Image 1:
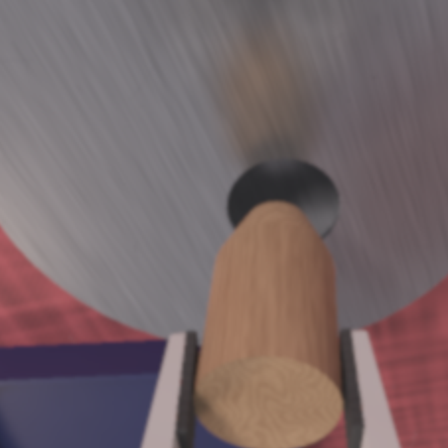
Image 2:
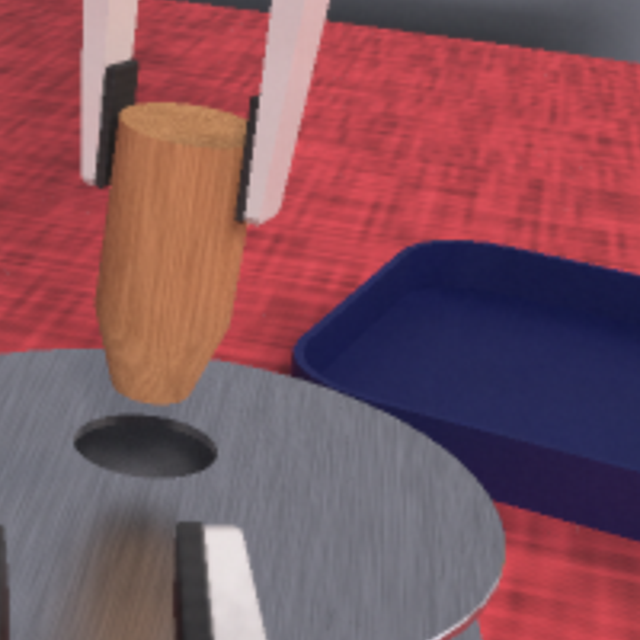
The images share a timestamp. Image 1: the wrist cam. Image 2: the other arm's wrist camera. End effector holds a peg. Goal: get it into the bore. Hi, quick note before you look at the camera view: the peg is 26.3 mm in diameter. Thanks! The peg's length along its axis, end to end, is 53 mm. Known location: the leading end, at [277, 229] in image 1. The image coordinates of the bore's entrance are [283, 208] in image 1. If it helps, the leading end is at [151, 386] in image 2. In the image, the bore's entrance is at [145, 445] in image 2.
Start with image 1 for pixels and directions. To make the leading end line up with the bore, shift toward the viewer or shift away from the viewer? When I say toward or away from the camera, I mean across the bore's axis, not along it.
away
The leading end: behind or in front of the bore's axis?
in front
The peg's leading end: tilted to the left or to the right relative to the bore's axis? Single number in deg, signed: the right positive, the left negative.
3
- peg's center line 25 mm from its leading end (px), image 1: [273, 300]
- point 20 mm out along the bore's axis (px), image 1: [285, 257]
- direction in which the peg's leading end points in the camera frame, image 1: [0.03, -0.68, 0.74]
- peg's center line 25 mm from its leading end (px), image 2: [169, 267]
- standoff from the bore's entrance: 15 mm
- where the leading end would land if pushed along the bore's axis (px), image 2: [143, 455]
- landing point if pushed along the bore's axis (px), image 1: [275, 193]
